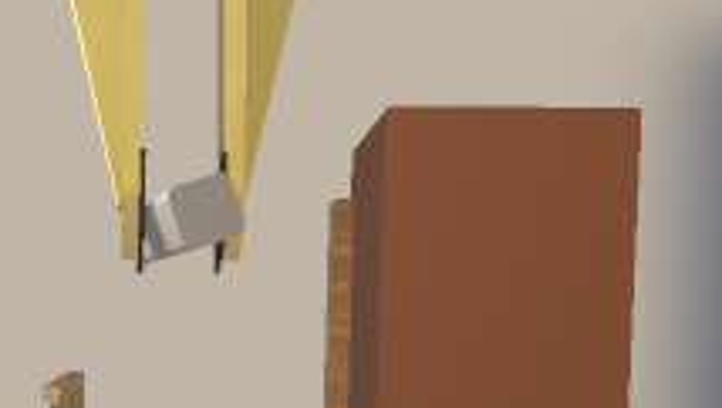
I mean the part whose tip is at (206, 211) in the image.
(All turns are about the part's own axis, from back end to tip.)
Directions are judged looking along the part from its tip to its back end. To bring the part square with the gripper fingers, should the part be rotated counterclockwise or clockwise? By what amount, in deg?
20° clockwise
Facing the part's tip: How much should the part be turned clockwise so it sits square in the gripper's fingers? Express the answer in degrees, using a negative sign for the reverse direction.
20
